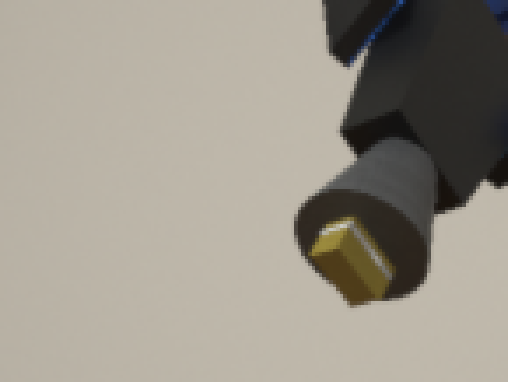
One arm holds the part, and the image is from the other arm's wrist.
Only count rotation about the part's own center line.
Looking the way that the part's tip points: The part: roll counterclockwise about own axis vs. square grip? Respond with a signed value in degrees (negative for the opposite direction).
21
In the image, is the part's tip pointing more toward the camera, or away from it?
Toward
